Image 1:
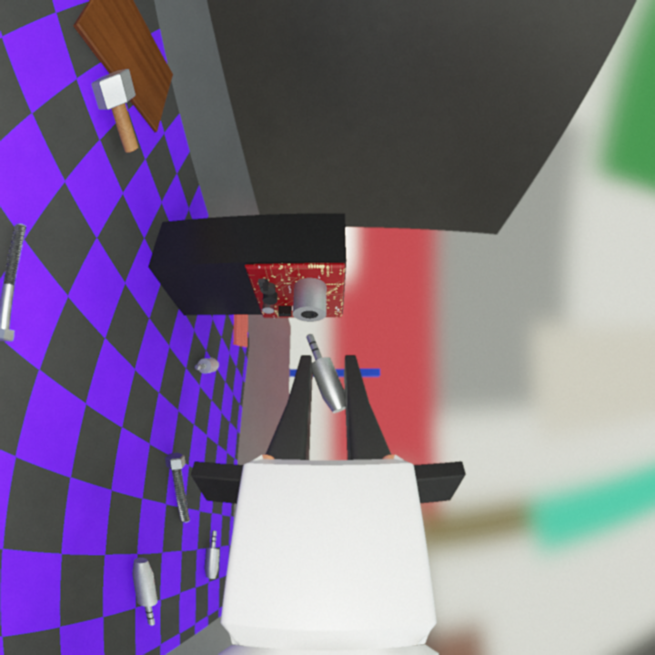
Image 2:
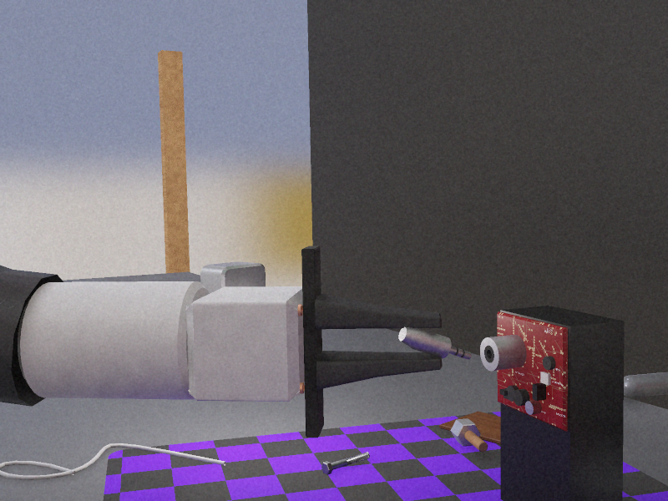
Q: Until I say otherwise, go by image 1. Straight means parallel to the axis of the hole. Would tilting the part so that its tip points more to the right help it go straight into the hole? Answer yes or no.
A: yes
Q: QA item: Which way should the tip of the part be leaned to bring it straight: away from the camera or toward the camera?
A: The tip should be leaned 2.1° toward the camera.
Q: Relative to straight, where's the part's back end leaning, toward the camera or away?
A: It's leaning toward the camera.
